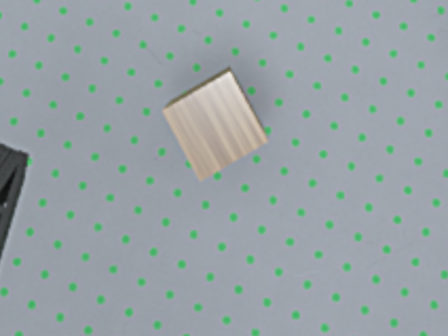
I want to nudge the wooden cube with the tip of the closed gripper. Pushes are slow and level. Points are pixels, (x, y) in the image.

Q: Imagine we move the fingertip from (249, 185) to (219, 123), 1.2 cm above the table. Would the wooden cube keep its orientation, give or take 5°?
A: Yes
